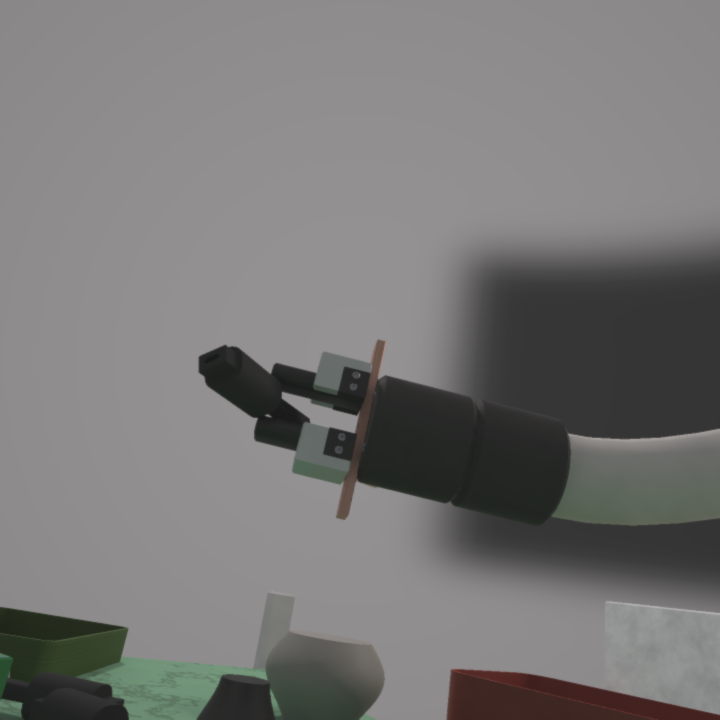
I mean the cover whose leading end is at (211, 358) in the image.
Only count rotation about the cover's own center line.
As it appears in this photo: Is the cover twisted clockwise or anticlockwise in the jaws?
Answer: anticlockwise
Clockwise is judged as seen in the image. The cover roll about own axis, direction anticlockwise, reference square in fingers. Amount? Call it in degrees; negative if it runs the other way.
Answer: 22
